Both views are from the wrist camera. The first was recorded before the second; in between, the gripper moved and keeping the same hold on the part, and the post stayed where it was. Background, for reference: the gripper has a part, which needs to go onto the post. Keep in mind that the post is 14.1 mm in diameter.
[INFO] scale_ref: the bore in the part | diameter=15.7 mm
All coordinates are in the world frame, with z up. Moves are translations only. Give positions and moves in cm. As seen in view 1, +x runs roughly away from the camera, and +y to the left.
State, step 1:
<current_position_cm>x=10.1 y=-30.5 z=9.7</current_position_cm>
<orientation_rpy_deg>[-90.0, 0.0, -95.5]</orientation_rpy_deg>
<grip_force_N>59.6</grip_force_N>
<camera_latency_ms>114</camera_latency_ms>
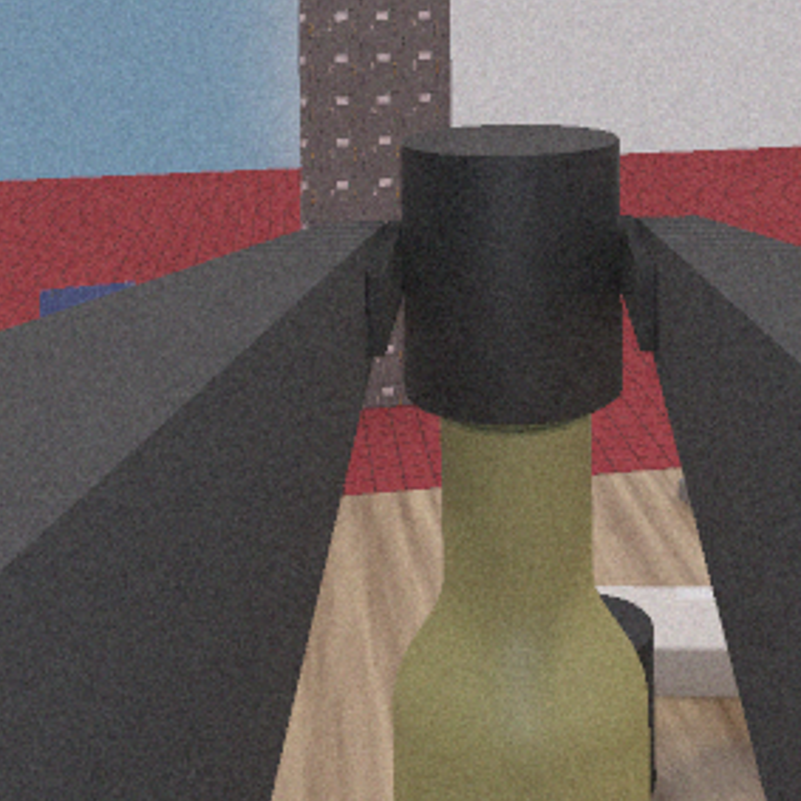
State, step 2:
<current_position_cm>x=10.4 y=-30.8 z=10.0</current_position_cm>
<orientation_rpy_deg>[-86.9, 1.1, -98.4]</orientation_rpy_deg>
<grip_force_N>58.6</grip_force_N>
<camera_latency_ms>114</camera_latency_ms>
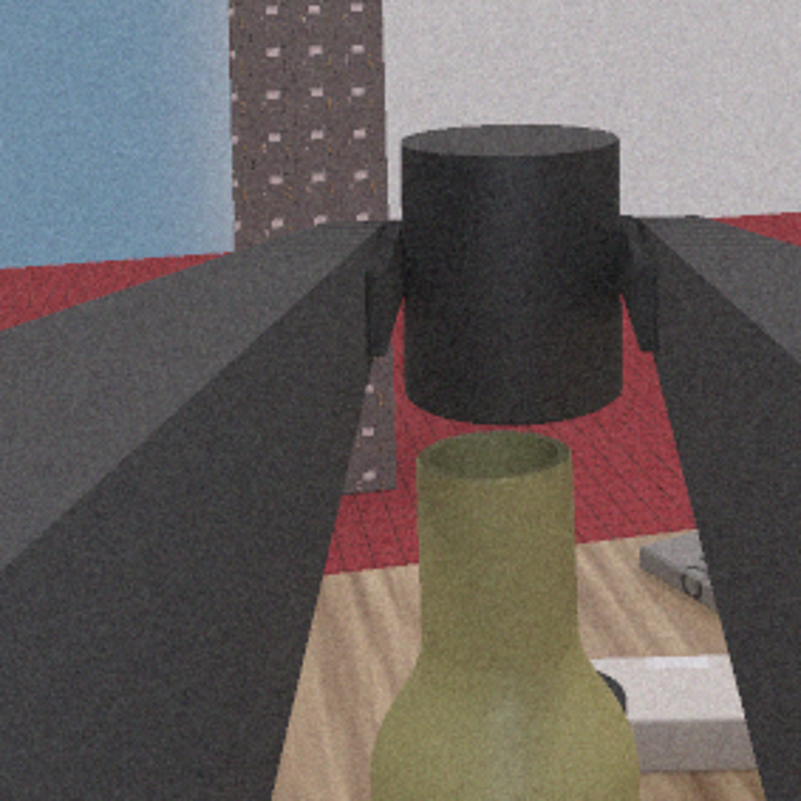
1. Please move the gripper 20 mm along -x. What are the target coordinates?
x=8.4 y=-30.8 z=10.0
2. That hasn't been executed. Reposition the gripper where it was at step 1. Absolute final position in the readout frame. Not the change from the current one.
x=10.1 y=-30.5 z=9.7
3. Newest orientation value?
[-86.9, 1.1, -98.4]
